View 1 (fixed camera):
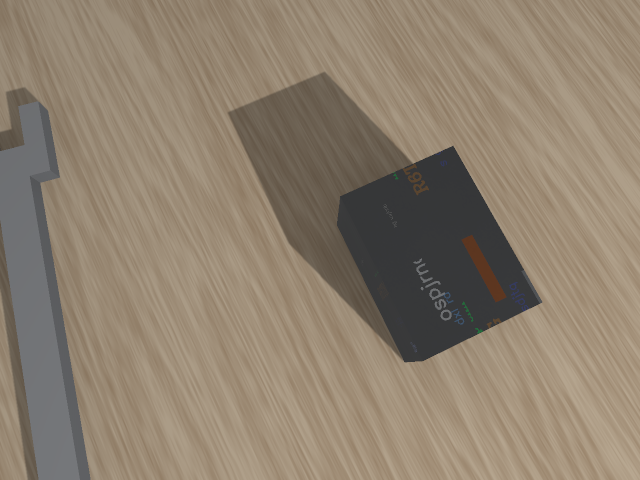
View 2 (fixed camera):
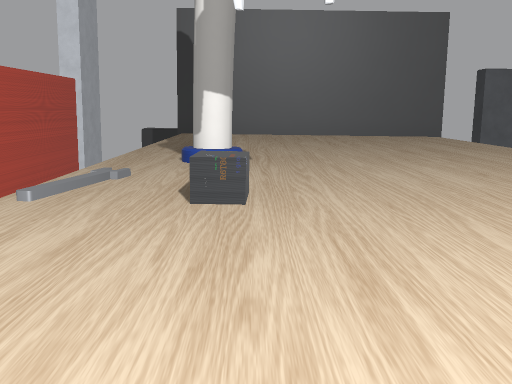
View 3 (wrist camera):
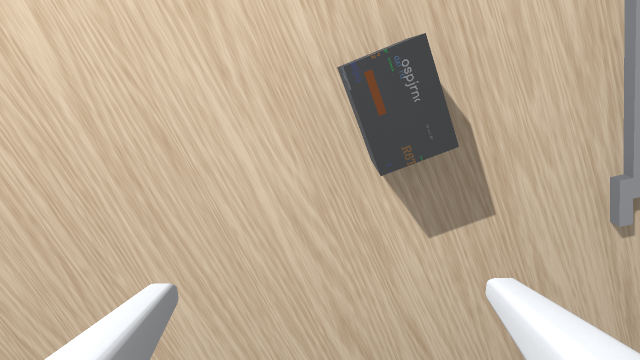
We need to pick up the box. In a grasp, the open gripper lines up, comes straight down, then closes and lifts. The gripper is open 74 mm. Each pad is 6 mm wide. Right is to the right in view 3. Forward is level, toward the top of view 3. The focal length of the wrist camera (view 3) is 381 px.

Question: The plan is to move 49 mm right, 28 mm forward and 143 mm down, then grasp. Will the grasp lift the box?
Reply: Yes

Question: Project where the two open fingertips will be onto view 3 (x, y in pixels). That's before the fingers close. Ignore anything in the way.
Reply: (341, 108) and (469, 107)

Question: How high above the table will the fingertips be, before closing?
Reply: 19 mm

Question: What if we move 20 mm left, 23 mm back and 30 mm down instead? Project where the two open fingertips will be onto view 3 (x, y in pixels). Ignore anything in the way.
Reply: (155, 301) and (377, 297)

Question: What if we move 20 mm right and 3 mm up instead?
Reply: (259, 300) and (576, 294)

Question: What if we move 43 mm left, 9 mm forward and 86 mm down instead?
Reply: (144, 167) and (310, 165)

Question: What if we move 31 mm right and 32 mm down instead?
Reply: (308, 236) and (538, 232)
